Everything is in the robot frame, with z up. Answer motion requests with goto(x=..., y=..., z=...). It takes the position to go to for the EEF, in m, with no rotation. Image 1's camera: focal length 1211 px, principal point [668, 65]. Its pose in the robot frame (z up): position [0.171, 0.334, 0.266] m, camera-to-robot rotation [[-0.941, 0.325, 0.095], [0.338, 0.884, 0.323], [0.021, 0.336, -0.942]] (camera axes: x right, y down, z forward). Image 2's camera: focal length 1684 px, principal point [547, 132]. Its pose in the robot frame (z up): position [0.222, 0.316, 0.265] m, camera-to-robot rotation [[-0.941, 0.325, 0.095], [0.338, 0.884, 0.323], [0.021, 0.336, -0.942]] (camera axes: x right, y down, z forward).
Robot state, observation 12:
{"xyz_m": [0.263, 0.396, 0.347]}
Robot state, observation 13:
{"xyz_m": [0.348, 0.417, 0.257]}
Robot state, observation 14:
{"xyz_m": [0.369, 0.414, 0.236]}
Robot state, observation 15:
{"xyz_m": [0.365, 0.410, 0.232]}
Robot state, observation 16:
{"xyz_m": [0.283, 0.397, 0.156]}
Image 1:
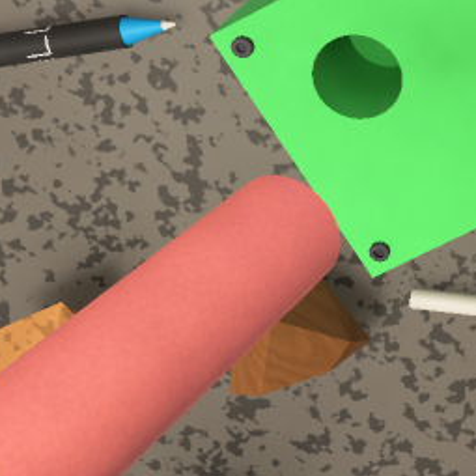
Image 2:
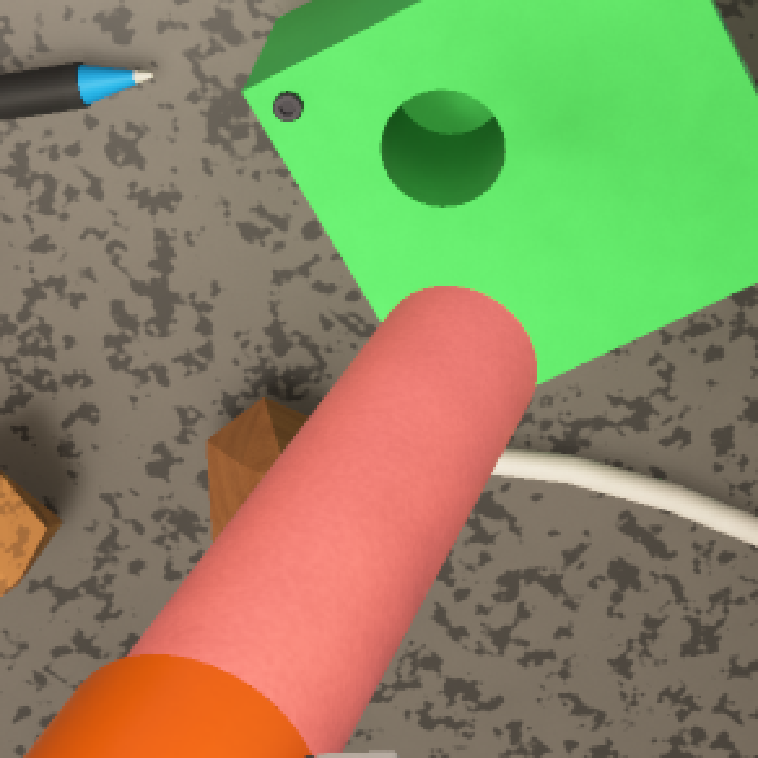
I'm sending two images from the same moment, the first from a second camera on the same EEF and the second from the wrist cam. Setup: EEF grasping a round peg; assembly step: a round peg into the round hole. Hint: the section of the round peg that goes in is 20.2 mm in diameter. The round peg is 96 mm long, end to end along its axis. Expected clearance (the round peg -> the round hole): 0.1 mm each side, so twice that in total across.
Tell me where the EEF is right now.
[0.283, 0.397, 0.156]

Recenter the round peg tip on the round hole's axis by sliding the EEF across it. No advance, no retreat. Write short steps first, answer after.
Now at [0.283, 0.397, 0.156]
Move by [0.004, -0.001, 0.000]
x: 0.283 + 0.004 = 0.287
y: 0.397 - 0.001 = 0.396
z: 0.156 + 0.000 = 0.156
So: goto(x=0.287, y=0.396, z=0.156)
